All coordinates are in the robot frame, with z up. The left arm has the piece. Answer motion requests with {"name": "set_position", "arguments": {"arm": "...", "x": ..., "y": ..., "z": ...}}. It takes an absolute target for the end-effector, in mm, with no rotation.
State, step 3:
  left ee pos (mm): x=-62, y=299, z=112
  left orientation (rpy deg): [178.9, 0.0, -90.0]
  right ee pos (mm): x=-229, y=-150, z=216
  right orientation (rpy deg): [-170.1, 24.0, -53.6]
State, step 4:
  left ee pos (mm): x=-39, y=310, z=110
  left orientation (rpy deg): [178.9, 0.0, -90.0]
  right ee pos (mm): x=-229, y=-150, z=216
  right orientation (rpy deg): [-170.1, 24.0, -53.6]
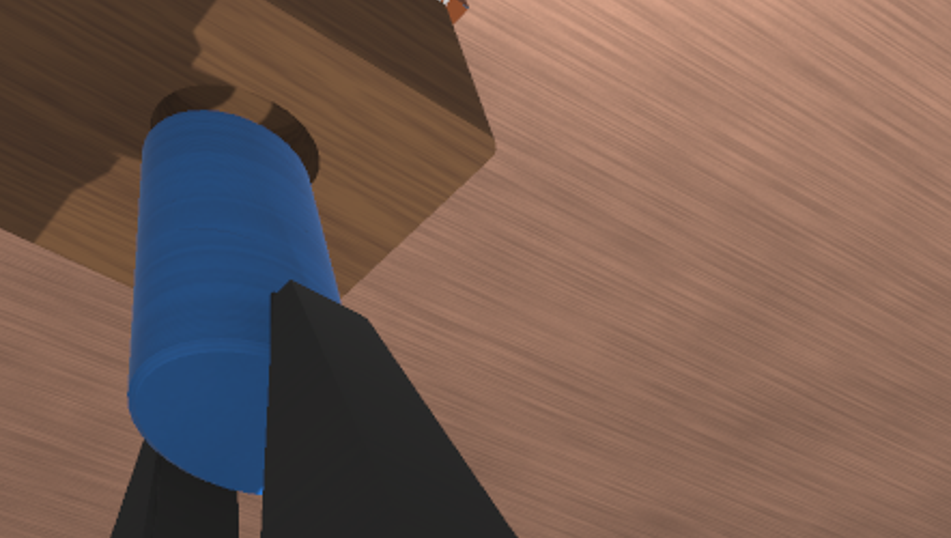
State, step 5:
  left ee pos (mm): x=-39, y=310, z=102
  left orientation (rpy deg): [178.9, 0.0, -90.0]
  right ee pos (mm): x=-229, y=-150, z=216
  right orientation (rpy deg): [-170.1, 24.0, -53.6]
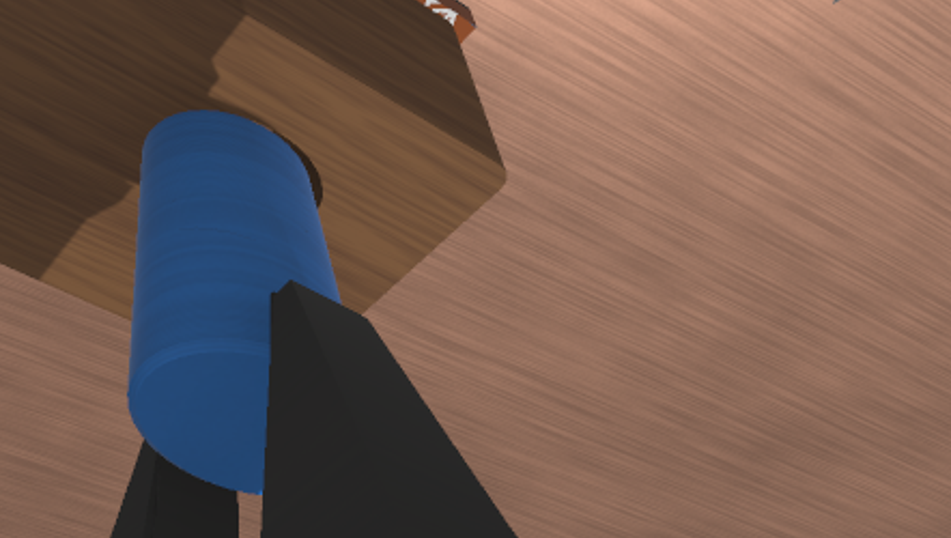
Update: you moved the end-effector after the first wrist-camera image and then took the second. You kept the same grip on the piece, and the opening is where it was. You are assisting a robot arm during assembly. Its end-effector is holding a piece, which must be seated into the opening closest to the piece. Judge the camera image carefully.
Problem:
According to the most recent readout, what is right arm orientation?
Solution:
[-170.1, 24.0, -53.6]
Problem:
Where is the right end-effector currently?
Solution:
x=-229, y=-150, z=216
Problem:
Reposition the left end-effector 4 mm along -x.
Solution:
{"name": "set_position", "arguments": {"arm": "left", "x": -43, "y": 310, "z": 102}}
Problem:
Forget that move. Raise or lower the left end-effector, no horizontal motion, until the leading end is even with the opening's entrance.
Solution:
{"name": "set_position", "arguments": {"arm": "left", "x": -39, "y": 310, "z": 98}}
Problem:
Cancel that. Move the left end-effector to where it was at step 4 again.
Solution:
{"name": "set_position", "arguments": {"arm": "left", "x": -39, "y": 310, "z": 110}}
